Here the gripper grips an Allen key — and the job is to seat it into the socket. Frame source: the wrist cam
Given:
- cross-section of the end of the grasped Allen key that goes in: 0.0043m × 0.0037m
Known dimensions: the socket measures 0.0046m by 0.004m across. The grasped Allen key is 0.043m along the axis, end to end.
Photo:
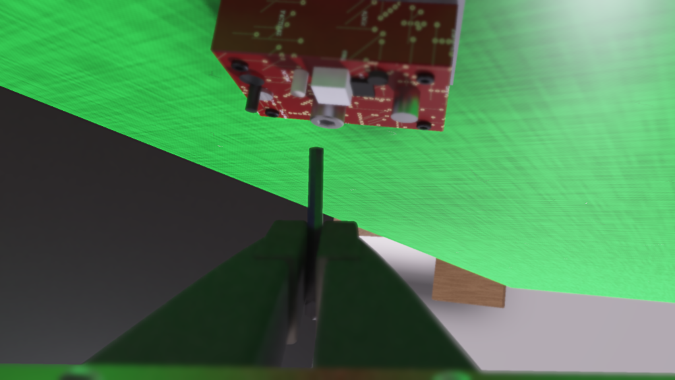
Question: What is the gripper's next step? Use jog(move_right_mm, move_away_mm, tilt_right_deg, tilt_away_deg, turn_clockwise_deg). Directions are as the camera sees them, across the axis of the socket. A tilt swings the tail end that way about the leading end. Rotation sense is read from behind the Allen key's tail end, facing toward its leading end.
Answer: jog(1.5, 1.7, -7, 1, -8)
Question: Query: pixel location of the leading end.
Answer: (316, 148)
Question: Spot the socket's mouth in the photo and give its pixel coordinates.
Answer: (326, 123)
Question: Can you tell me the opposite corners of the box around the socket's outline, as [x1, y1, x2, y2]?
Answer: [318, 120, 334, 126]
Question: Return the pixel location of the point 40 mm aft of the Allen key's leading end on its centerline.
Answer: (313, 308)
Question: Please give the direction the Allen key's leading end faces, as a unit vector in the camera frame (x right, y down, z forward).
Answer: [0.01, -0.97, 0.24]
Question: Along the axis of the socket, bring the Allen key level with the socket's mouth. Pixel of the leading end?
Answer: (321, 120)
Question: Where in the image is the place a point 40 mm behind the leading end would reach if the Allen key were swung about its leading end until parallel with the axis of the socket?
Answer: (291, 306)
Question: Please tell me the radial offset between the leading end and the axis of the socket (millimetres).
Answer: 2.3 mm
